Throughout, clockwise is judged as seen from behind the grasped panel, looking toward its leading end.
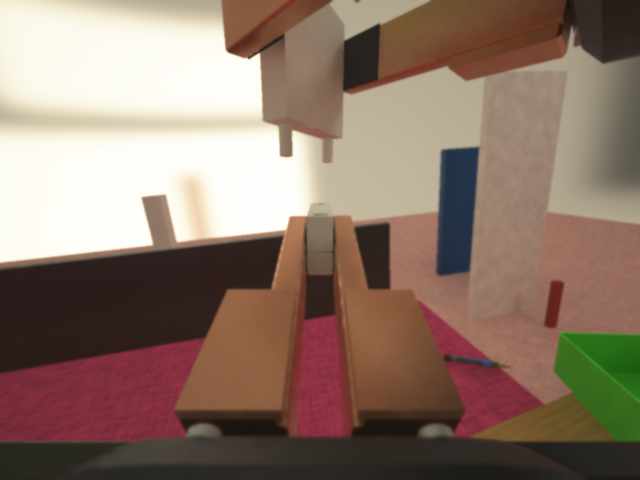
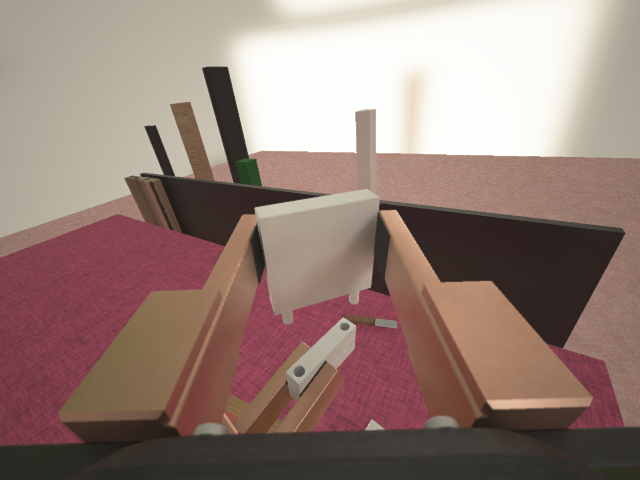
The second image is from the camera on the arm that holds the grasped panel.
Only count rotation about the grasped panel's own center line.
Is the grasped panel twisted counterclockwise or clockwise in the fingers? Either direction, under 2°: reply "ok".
Counterclockwise
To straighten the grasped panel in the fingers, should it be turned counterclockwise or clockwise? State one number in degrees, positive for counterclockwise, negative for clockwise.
-20
